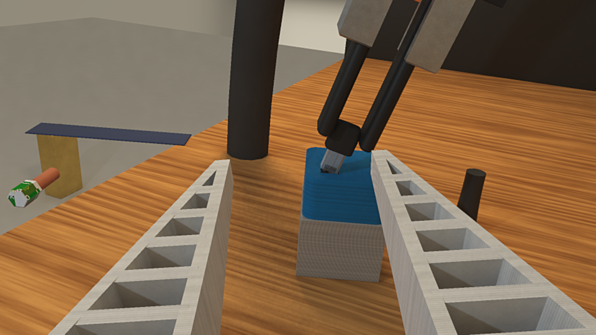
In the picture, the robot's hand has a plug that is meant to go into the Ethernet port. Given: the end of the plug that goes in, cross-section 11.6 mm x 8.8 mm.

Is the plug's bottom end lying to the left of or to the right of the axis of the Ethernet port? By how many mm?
Left, 0.7 mm
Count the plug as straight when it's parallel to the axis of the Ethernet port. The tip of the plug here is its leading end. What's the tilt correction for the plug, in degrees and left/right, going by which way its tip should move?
17° right
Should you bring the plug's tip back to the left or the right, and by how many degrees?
The right, 17°
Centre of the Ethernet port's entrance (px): (329, 171)
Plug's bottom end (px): (328, 169)
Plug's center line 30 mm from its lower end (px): (347, 129)
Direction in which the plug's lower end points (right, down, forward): [-0.36, 0.84, 0.41]
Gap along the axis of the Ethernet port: 1.9 mm
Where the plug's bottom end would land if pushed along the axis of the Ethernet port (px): (328, 171)
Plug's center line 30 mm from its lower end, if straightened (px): (333, 125)
